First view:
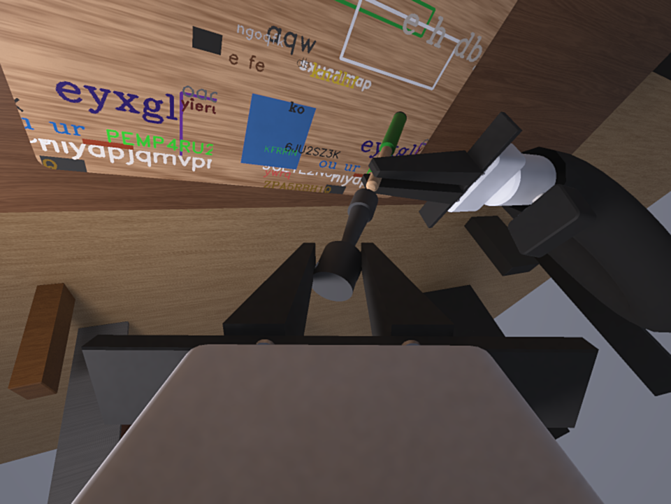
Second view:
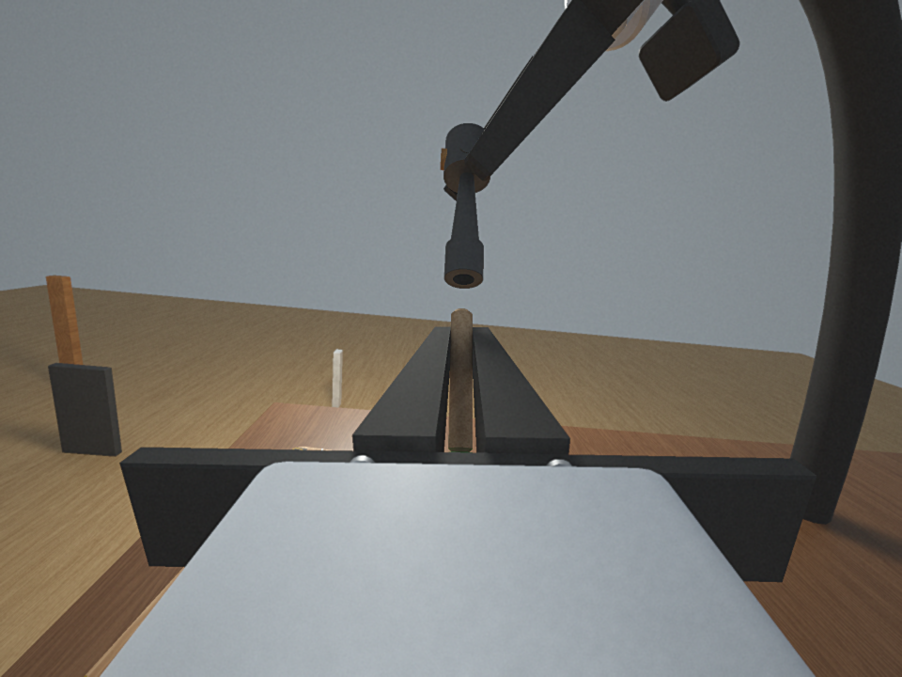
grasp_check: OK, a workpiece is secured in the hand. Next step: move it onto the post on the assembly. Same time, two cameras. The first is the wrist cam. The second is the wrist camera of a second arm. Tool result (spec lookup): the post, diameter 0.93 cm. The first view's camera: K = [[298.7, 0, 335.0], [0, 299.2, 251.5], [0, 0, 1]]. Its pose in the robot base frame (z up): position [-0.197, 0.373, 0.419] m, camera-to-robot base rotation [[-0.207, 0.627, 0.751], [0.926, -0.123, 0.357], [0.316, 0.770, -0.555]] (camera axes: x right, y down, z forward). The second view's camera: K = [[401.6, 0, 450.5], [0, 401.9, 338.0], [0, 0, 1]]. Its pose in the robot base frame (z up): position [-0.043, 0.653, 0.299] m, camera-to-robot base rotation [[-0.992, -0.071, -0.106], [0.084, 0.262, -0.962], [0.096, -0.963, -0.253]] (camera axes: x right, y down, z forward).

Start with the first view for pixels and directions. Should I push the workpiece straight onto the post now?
Not yet. Shift the workpiece 0.6 mm right and 0.8 mm to the far side. Then guide it straight on.
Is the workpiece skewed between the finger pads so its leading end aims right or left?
Right
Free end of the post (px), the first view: (371, 187)
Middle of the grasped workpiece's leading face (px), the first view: (366, 198)
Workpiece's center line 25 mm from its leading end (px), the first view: (357, 220)
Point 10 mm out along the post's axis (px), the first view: (368, 195)
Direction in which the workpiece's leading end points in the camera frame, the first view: [0.29, -0.68, 0.67]
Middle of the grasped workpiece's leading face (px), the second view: (463, 279)
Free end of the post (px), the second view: (461, 311)
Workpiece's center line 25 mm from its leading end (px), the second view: (465, 233)
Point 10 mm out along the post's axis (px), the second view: (461, 290)
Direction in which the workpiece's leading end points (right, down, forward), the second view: [-0.04, 0.93, -0.37]
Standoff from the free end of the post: 16.1 mm
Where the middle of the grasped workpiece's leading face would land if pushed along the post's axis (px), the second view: (463, 311)
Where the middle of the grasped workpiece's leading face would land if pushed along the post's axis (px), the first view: (371, 186)
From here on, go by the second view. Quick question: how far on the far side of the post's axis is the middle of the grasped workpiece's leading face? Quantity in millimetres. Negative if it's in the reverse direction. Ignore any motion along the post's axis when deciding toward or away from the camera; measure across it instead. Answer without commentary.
0.7
